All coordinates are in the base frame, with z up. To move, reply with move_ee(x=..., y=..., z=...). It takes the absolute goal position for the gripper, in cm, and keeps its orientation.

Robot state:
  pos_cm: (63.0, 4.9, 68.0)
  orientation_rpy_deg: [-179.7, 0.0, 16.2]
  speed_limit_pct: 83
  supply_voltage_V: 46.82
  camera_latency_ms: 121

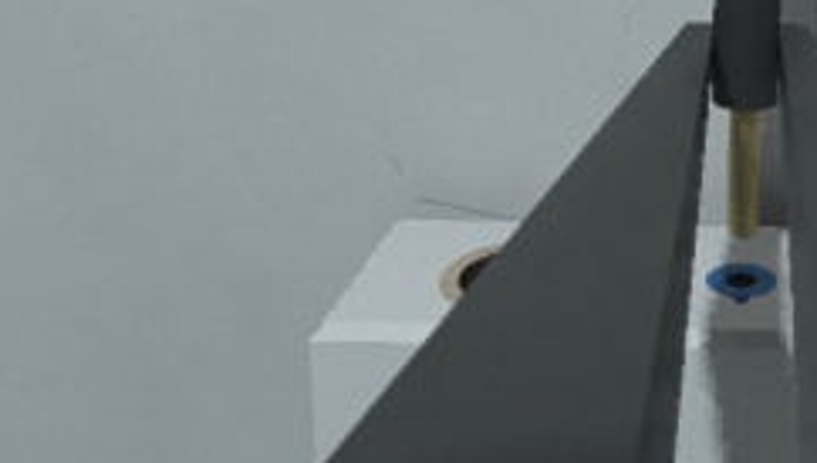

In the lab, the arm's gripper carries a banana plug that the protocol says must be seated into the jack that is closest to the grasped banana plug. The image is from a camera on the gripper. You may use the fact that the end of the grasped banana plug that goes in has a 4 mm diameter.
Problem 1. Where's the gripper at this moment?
(63.0, 4.9, 68.0)
